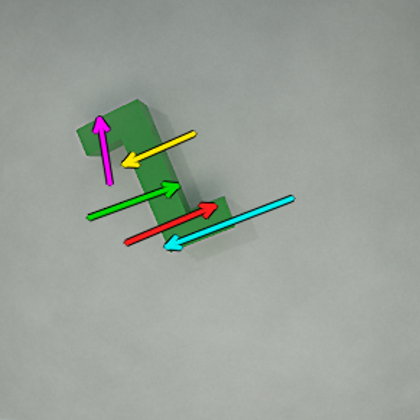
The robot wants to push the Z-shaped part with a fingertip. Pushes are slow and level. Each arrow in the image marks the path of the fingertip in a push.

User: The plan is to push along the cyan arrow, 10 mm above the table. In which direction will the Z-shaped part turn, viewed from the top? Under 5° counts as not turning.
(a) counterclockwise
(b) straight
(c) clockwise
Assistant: c
